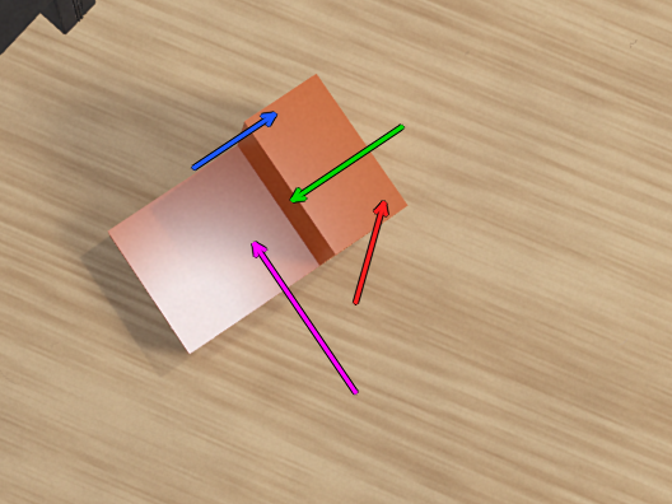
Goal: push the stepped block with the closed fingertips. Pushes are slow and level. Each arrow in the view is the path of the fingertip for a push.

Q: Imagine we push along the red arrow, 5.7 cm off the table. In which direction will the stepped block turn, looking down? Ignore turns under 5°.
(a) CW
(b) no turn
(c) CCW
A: c
